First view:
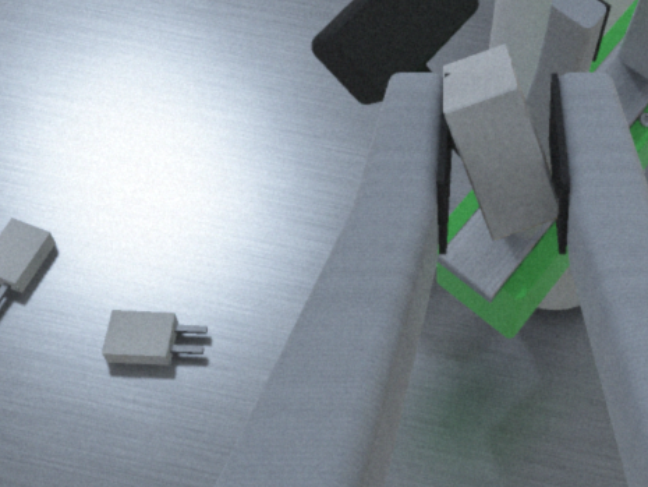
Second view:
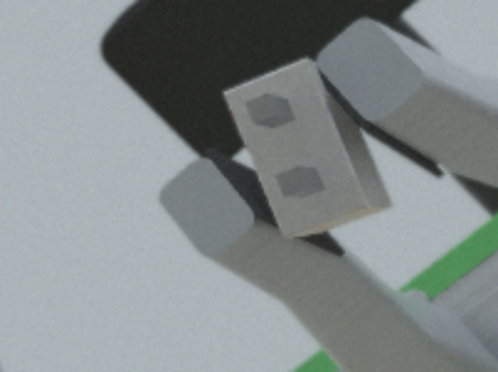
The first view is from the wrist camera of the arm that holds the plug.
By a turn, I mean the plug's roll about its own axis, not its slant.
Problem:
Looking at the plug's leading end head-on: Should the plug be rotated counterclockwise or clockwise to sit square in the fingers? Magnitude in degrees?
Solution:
20 degrees counterclockwise
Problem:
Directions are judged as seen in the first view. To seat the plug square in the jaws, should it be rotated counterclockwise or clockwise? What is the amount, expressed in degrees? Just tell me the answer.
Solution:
20 degrees clockwise
